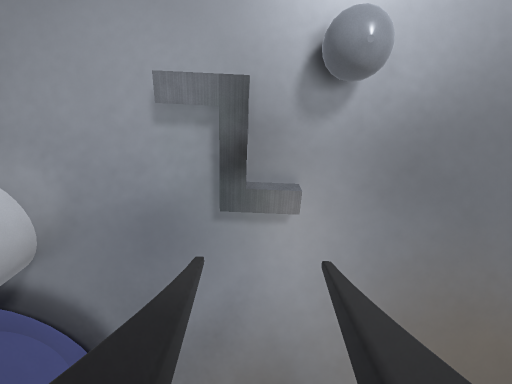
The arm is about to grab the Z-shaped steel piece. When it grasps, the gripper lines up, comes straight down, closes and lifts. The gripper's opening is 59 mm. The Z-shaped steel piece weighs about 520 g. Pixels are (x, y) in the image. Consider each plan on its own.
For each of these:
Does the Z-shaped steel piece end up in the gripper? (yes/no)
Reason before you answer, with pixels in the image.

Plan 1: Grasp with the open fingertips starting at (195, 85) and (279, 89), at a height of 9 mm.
Way in: a finger hits the Z-shaped steel piece at (193, 83).
Answer: no

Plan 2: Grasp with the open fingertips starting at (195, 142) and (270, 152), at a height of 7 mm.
Way in: clear.
The fingers overlap it by 10 mm from their tips.
Width at the pads: 20 mm
Once gripped, the pads press on it about 5° from head-on.
Weight: about 520 g
Center of mass: (234, 147), 2 mm horizontally from the middle of where it's gripped
The pads can hold that.
Answer: yes

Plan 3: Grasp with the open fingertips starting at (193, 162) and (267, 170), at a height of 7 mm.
Way in: clear.
The fingers overlap it by 10 mm from their tips.
Width at the pads: 19 mm
Once gripped, the pads press on it head-on.
Weight: about 520 g
Center of mass: (234, 147), 16 mm horizontally from the middle of where it's gripped
The pads can hold that.
Answer: yes
